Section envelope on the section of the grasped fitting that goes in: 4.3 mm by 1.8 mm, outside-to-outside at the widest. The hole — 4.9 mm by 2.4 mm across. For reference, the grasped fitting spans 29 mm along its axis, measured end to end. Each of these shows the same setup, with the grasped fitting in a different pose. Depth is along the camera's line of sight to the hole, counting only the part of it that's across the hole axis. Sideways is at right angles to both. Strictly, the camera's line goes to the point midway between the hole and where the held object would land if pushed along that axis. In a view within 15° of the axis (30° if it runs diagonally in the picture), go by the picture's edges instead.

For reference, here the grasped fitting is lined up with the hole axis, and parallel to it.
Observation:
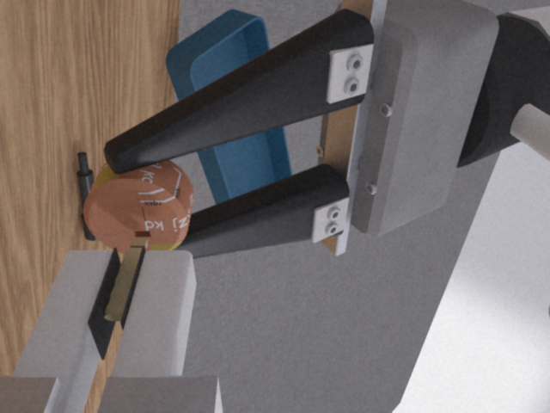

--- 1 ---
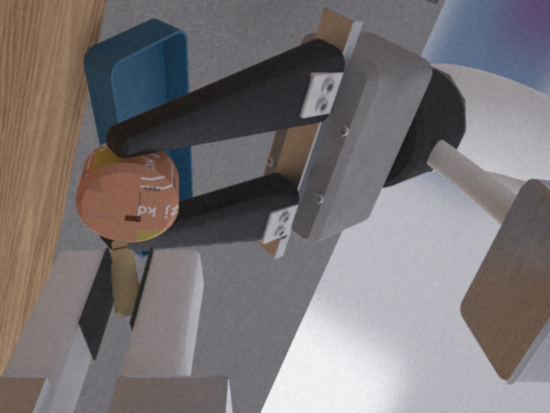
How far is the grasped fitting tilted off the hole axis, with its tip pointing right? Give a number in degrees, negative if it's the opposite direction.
-9

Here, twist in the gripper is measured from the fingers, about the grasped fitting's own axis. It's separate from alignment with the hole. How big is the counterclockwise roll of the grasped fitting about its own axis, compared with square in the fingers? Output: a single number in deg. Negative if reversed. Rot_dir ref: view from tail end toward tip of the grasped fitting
1

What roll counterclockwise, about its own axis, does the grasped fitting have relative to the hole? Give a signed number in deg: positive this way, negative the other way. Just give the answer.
13

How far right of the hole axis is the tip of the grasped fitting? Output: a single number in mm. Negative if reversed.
-3

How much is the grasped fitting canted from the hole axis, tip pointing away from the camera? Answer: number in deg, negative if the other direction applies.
4

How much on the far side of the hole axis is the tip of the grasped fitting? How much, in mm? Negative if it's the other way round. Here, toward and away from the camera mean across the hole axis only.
1
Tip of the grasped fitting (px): [119, 241]
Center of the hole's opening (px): [132, 218]

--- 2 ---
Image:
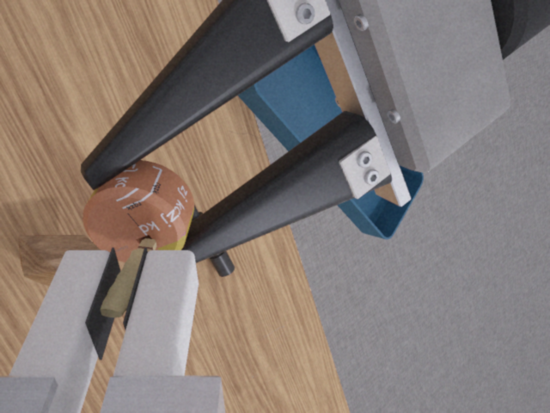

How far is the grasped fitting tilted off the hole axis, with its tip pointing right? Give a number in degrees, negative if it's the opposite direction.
6

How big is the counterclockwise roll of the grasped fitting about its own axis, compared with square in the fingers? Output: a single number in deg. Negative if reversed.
0

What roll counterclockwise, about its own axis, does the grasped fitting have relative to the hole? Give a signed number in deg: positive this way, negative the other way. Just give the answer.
-27

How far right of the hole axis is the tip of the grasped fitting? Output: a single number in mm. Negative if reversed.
2

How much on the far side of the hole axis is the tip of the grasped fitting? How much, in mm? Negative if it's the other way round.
-1
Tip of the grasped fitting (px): [150, 240]
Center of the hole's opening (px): [144, 239]

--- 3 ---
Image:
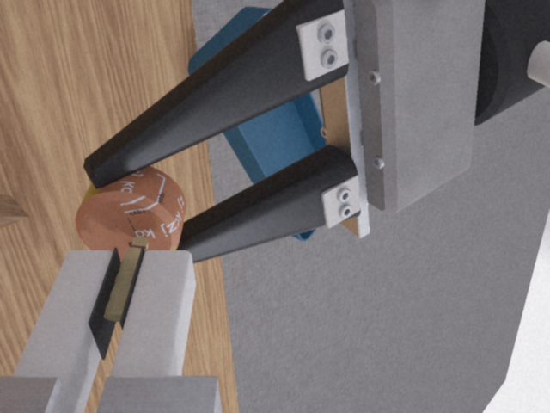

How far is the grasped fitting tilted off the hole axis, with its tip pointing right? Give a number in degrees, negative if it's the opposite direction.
0

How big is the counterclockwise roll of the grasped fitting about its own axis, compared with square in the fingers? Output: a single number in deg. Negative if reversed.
-9

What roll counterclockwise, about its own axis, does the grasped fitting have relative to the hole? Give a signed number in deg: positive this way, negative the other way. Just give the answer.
-21

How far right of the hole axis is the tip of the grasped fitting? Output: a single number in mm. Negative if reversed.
1

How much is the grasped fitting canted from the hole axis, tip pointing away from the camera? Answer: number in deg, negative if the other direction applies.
0

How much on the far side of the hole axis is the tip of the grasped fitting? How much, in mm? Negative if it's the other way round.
-3
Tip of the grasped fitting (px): [141, 238]
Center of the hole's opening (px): [136, 244]

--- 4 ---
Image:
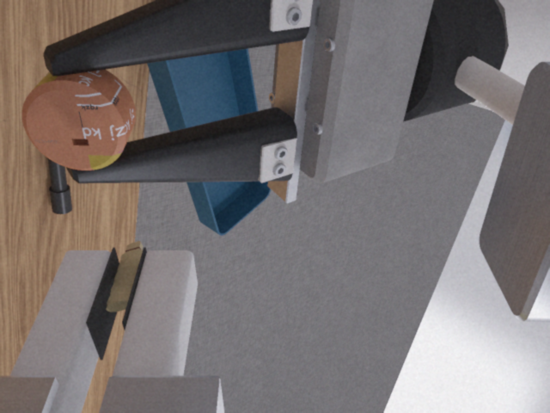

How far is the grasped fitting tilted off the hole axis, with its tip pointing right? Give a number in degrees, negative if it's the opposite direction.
0

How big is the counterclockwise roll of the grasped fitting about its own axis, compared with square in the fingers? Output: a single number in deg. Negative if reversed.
15

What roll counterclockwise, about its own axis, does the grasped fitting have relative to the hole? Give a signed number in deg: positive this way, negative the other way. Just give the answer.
17

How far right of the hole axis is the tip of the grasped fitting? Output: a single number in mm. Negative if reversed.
27

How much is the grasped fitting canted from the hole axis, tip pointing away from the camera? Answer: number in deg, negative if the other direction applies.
11

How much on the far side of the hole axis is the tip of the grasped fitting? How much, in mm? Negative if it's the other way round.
11
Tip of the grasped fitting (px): [135, 243]
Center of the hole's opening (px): [80, 142]
